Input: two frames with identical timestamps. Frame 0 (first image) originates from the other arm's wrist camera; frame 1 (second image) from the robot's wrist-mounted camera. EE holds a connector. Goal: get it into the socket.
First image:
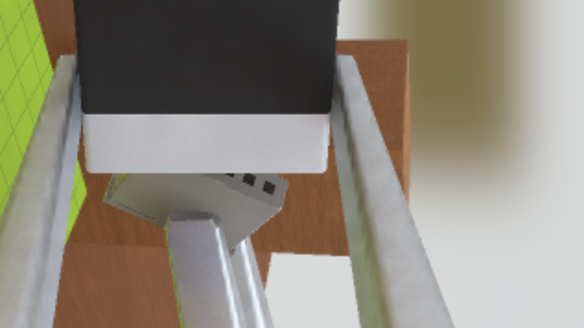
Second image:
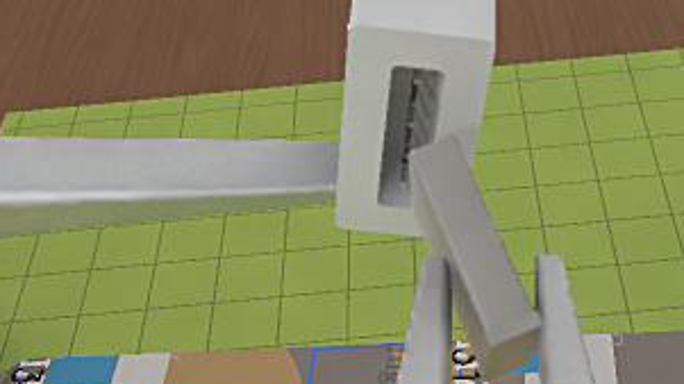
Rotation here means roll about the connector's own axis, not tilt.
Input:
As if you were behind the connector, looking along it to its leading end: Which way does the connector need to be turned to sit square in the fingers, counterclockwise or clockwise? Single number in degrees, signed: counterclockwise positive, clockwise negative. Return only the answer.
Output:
2.6
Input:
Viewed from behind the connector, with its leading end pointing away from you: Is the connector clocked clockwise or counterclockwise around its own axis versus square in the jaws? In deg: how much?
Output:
clockwise, 2.6 degrees
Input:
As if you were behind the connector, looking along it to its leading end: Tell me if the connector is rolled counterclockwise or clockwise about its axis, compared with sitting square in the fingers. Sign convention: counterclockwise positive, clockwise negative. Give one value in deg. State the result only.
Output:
-2.6
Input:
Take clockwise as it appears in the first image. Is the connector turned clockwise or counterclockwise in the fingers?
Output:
counterclockwise
